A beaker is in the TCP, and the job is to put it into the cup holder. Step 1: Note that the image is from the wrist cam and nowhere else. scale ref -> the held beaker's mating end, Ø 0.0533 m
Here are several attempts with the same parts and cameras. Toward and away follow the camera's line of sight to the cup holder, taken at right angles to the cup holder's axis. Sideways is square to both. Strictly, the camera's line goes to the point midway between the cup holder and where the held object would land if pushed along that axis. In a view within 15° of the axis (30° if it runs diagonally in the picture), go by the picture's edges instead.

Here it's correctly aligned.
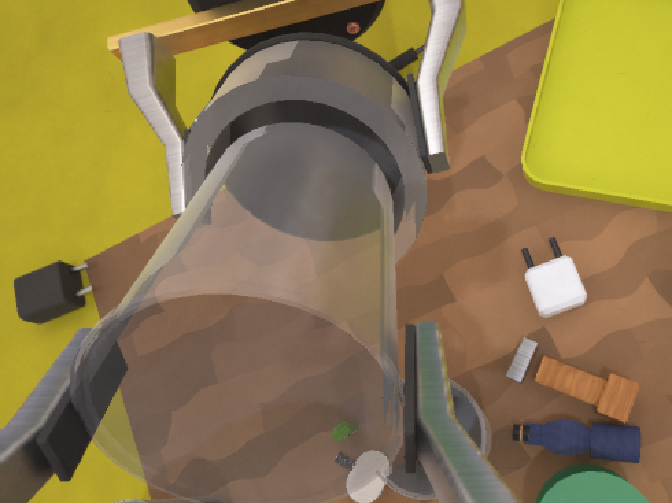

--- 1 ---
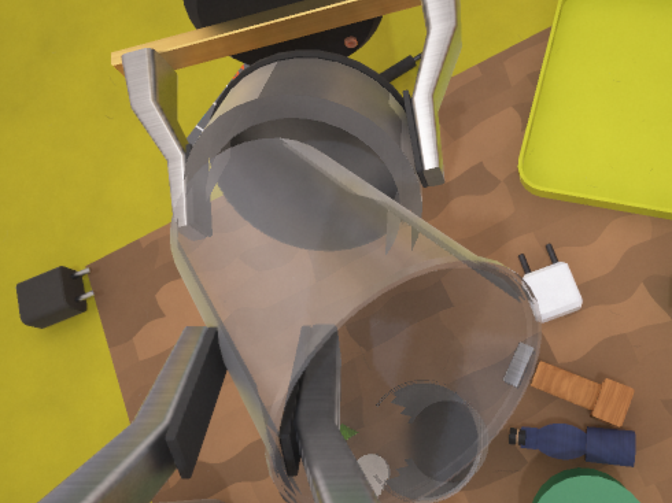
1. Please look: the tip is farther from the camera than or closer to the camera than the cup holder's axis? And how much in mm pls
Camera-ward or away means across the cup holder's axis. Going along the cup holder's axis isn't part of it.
1.4 mm closer

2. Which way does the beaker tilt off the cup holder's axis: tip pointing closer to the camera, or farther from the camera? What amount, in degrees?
14.6 degrees farther

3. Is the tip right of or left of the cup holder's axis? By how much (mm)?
8.5 mm left
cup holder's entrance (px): [305, 210]
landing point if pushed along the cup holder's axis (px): [279, 197]
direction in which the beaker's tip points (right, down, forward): [-0.56, -0.49, 0.67]

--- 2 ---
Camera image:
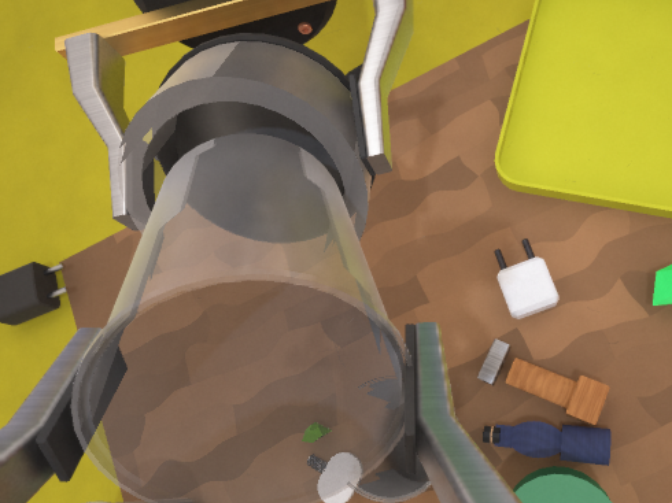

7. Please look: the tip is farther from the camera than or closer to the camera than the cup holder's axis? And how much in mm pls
1.1 mm farther

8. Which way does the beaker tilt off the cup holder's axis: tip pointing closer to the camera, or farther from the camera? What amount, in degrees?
8.4 degrees farther

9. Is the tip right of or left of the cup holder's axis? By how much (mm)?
4.6 mm right
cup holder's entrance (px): [246, 198]
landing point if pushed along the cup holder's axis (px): [259, 207]
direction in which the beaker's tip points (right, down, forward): [-0.24, -0.55, 0.80]

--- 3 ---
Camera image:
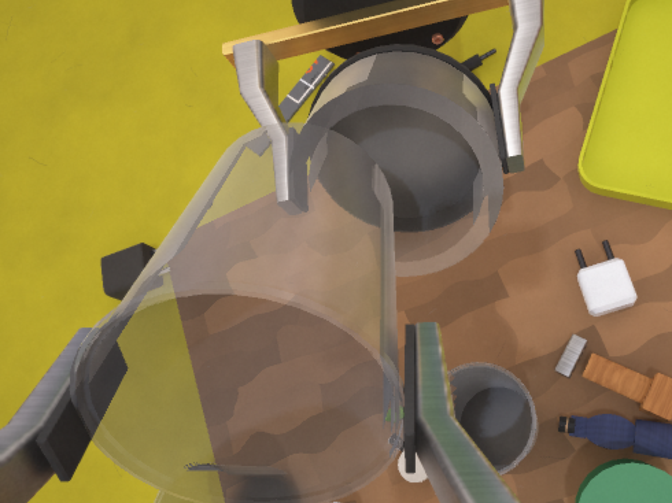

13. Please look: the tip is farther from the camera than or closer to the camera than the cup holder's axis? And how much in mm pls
0.8 mm closer

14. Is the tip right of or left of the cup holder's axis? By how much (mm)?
26.1 mm left
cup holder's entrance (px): [396, 190]
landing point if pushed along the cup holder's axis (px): [323, 163]
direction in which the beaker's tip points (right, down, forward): [-0.04, -0.61, 0.79]

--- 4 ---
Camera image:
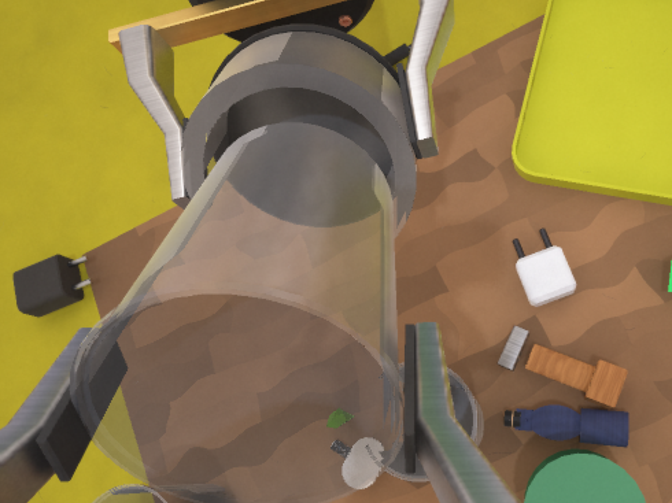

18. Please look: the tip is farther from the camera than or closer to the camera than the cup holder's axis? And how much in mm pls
1.1 mm closer

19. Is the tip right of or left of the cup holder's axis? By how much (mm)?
2.8 mm right
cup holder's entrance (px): [301, 180]
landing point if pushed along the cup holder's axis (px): [310, 180]
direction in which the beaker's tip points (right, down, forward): [-0.04, -0.61, 0.79]

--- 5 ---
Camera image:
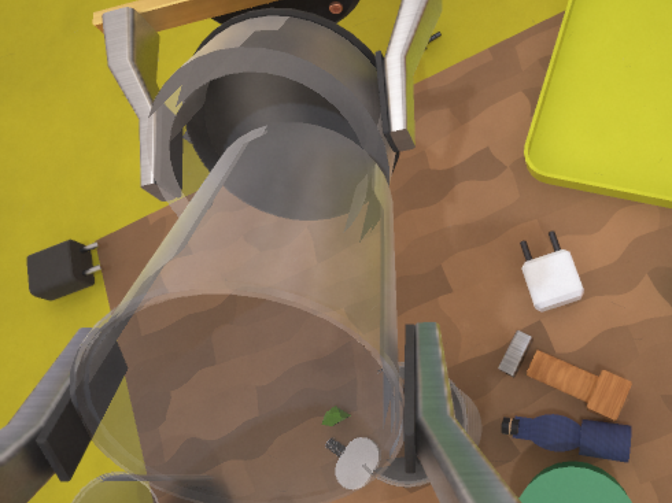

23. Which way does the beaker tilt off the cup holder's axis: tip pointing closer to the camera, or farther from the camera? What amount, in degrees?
1.7 degrees farther

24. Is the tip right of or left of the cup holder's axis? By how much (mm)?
13.3 mm right
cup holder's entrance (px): [269, 170]
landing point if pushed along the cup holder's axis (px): [311, 188]
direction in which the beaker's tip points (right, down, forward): [-0.04, -0.61, 0.79]

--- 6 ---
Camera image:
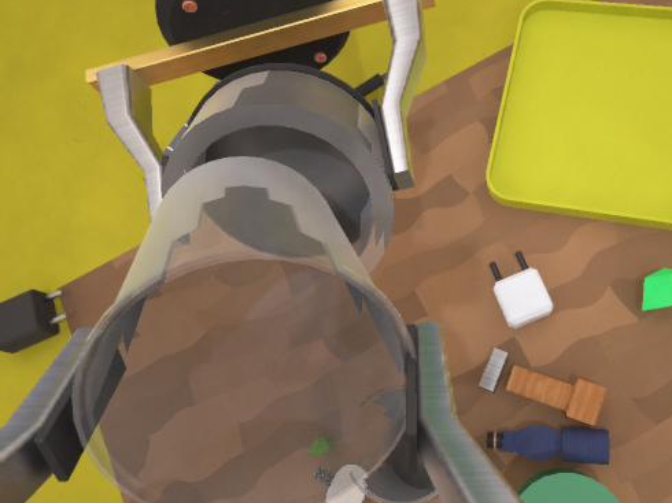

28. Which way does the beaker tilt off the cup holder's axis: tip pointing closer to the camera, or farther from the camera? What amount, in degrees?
11.8 degrees farther

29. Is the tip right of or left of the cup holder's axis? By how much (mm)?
6.9 mm left
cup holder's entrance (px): [280, 214]
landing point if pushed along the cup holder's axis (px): [257, 215]
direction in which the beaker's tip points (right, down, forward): [-0.29, -0.44, 0.85]

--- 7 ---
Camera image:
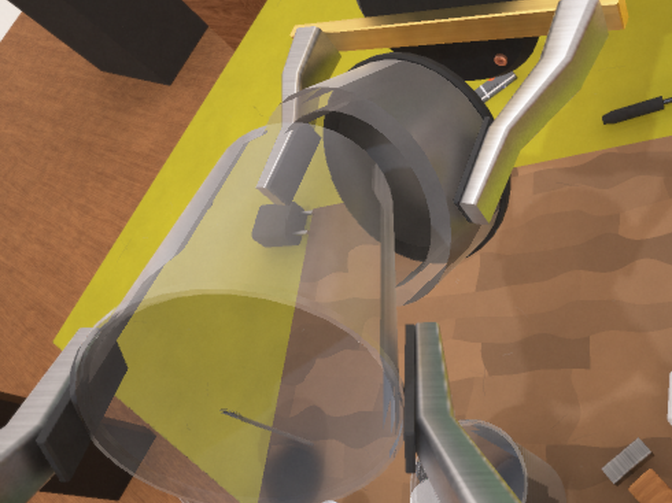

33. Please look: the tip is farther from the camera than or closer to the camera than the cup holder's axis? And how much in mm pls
1.7 mm farther

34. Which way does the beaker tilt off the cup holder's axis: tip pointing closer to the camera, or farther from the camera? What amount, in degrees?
25.8 degrees farther

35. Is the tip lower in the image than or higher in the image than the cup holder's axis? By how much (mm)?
6.8 mm higher
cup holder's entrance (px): [349, 206]
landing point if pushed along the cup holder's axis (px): [334, 189]
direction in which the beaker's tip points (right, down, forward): [-0.04, -0.61, 0.79]
